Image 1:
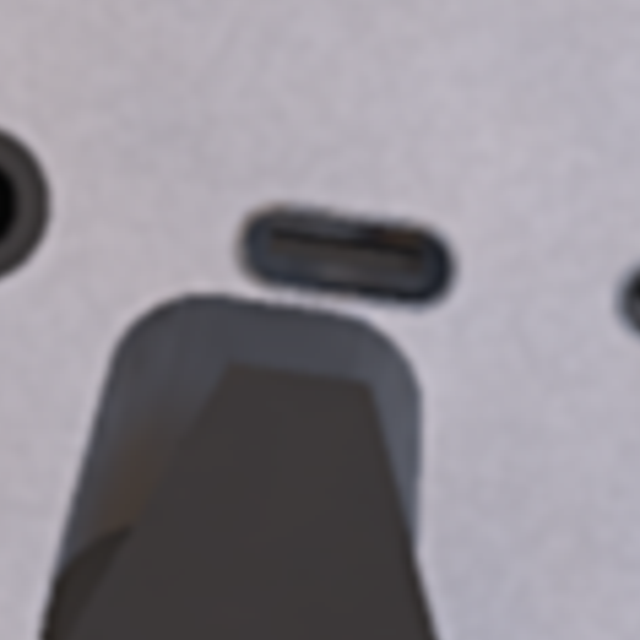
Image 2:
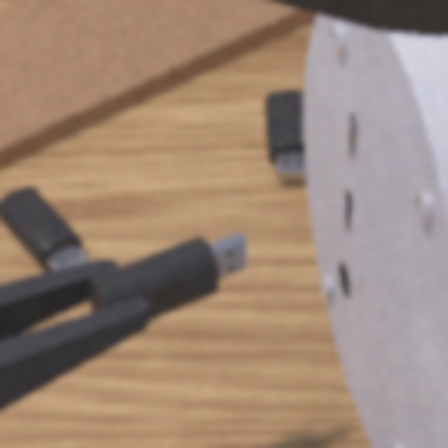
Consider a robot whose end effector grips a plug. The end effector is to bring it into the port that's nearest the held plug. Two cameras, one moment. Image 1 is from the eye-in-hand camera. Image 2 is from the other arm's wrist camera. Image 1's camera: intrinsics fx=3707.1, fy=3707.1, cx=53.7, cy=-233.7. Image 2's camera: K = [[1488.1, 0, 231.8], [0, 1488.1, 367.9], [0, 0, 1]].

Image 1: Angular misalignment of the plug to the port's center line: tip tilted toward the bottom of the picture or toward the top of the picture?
Up

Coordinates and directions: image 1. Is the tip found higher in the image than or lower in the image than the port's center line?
Lower

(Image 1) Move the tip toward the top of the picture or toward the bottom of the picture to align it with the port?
Up

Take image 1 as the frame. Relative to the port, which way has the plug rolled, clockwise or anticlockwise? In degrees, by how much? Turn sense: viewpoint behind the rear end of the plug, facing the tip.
0°

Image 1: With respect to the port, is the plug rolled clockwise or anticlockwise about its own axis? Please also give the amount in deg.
0°

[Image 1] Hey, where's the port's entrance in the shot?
[347, 256]

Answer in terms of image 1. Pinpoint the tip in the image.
[274, 331]

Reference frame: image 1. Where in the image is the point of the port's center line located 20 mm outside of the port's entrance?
[354, 291]

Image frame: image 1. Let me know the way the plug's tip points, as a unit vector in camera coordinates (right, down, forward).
[0.11, -0.20, 0.97]

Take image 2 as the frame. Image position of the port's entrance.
[348, 212]

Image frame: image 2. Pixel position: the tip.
[243, 250]

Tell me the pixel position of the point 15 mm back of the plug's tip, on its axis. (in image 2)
[167, 281]

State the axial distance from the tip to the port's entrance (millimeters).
19.5

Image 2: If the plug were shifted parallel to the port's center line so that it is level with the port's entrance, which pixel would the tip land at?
[351, 231]

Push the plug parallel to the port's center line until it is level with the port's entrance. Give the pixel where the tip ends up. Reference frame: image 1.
[276, 293]

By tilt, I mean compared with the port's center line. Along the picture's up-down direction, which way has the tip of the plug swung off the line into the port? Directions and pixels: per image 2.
Upward

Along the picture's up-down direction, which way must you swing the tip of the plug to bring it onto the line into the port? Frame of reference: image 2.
Downward
